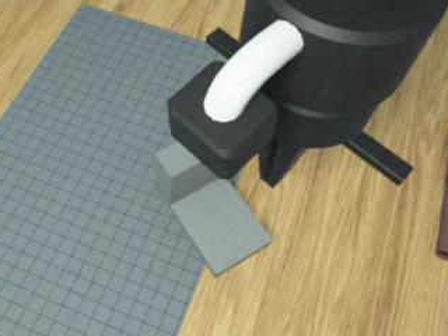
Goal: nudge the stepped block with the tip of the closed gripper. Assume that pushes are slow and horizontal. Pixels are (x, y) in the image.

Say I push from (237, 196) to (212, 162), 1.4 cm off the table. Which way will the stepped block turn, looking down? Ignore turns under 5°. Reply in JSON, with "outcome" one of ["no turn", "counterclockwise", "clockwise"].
{"outcome": "counterclockwise"}
